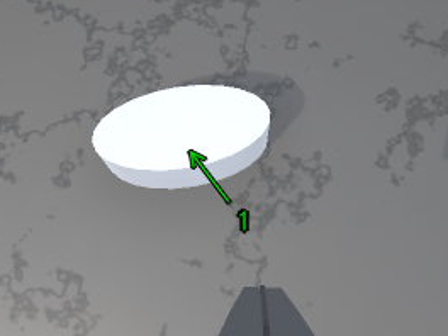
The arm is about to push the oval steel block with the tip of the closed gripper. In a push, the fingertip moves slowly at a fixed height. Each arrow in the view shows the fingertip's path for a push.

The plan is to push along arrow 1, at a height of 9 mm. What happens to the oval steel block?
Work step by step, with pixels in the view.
The push goes from (228, 201) to (190, 152).
In the view, it goes mostly up.
The center of mass is at (185, 138). Projected to the push's height, it's at (186, 144).
The push's line passes through the center of mass.
Pushing up, through the center of mass, slides it with almost no turn.
Answer: It slides along with almost no turn.
